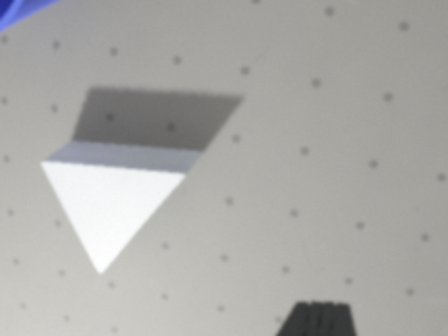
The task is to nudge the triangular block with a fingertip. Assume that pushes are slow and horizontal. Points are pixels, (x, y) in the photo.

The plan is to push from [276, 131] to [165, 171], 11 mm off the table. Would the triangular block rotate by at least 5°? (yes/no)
no
